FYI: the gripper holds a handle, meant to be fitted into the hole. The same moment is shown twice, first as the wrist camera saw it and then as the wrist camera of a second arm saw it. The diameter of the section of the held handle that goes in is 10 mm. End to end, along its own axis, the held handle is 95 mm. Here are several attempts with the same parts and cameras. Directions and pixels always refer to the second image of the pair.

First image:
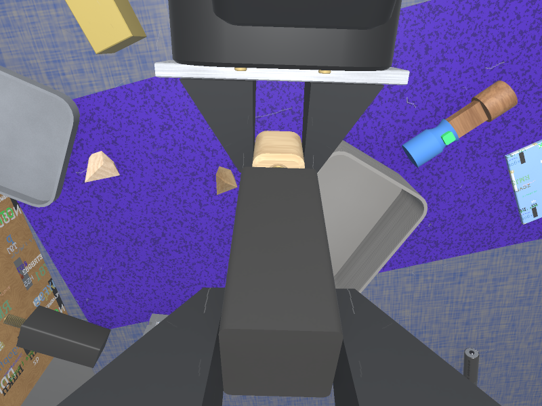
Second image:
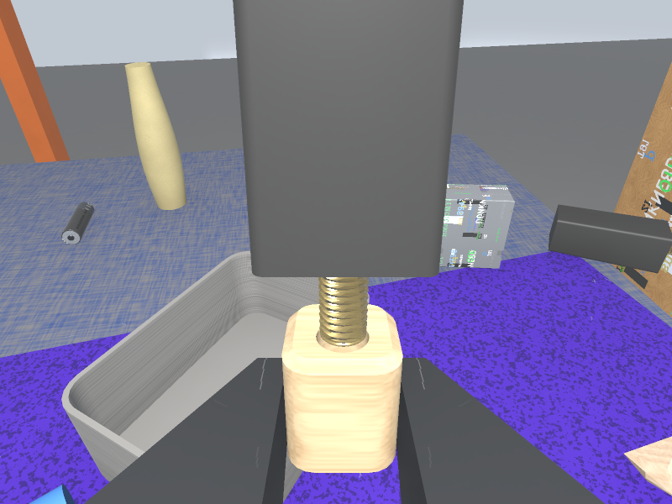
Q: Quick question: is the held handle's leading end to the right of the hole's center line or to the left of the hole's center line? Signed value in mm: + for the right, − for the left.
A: 0.1
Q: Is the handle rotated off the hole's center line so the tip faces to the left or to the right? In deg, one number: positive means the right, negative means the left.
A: 0
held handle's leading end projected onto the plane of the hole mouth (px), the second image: [343, 337]

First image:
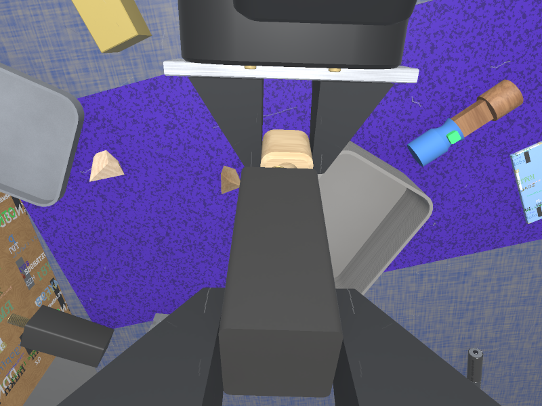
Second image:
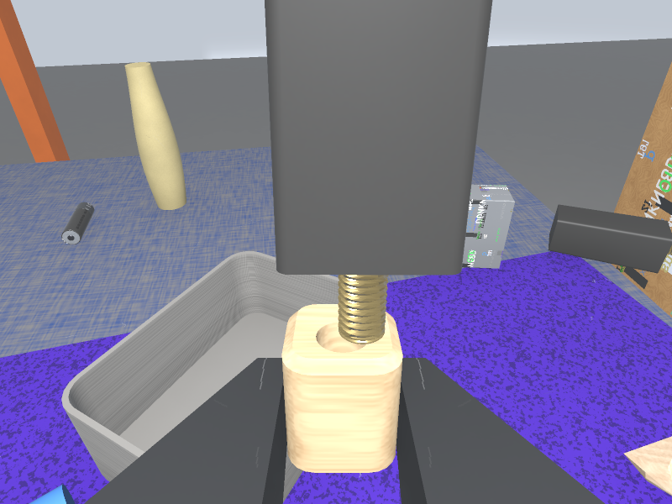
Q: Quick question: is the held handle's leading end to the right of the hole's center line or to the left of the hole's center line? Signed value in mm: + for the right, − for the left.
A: 3.9
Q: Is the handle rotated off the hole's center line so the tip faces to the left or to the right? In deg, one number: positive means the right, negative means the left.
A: 0
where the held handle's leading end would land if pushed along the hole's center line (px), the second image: [361, 335]

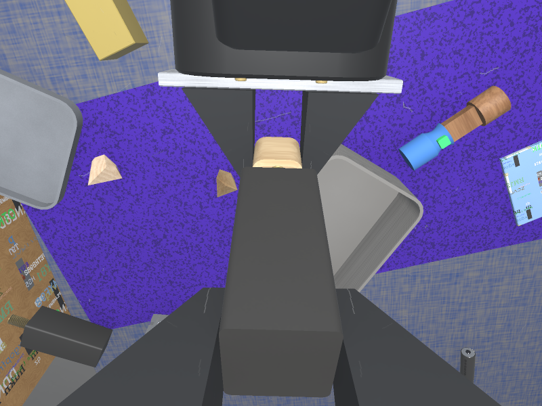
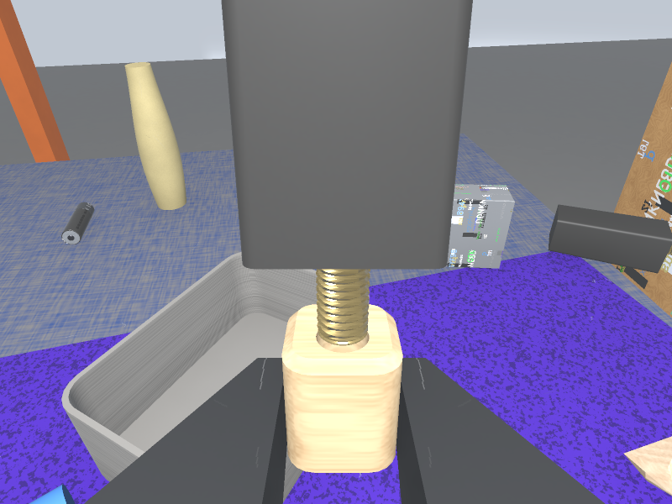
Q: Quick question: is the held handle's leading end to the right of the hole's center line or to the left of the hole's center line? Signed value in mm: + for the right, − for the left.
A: 0.0
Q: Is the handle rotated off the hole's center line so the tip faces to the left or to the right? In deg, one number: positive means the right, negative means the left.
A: 0
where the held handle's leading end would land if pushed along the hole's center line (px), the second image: [342, 352]

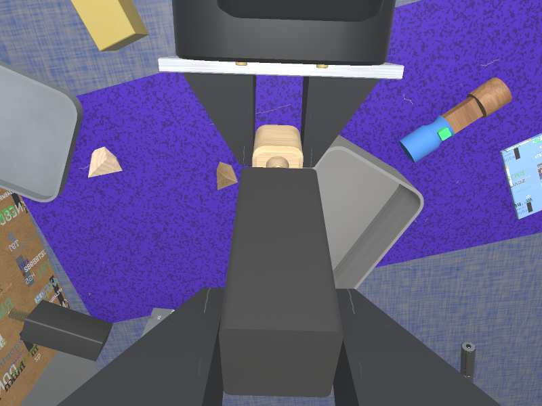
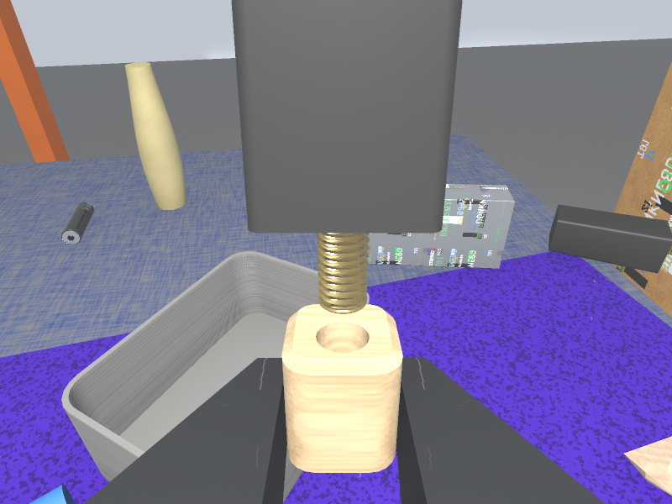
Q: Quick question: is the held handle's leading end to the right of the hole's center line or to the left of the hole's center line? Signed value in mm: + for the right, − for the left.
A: 0.0
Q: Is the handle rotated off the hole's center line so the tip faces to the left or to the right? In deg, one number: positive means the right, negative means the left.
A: 0
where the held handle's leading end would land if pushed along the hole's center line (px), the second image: [342, 336]

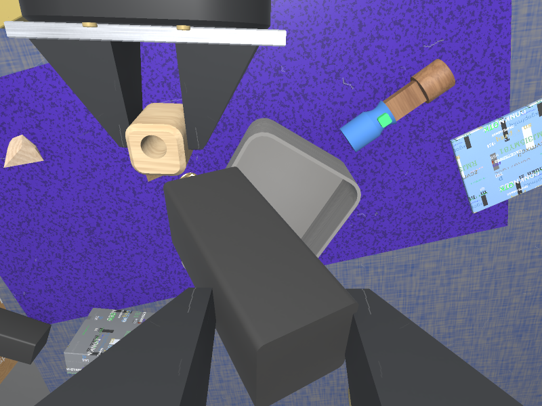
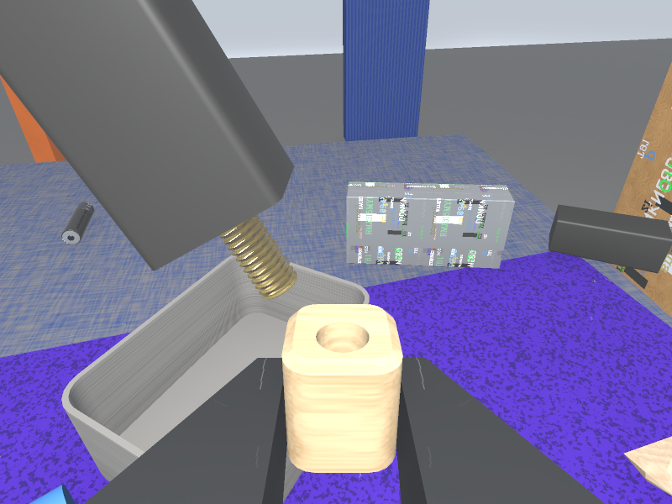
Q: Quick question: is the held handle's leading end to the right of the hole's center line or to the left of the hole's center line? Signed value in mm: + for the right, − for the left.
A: -13.3
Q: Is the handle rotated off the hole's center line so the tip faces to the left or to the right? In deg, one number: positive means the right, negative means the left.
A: 29
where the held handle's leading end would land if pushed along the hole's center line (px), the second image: [281, 300]
